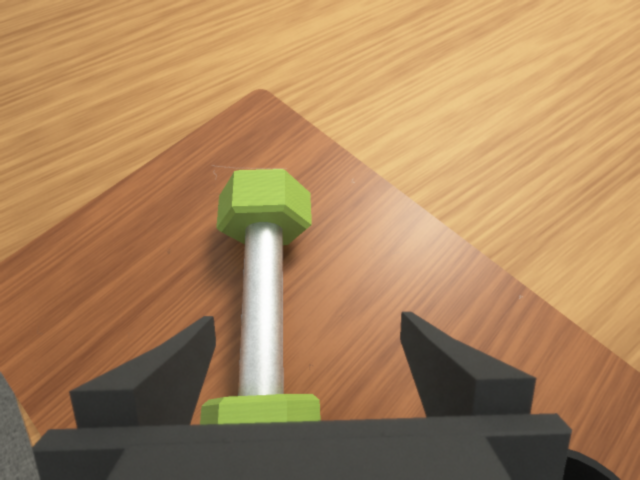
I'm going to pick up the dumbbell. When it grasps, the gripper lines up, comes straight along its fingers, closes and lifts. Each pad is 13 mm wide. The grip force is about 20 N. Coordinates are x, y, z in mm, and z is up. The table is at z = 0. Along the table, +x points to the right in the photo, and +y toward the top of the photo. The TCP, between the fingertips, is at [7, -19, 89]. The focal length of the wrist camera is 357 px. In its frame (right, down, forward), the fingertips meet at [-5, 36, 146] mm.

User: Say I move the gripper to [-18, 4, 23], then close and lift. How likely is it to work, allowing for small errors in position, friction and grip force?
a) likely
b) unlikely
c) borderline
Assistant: a

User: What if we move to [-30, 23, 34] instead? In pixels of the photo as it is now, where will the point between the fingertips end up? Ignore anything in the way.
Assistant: [247, 274]

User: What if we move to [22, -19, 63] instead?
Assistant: [340, 339]

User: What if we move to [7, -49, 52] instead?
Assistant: [308, 408]

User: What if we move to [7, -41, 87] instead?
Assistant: [307, 385]
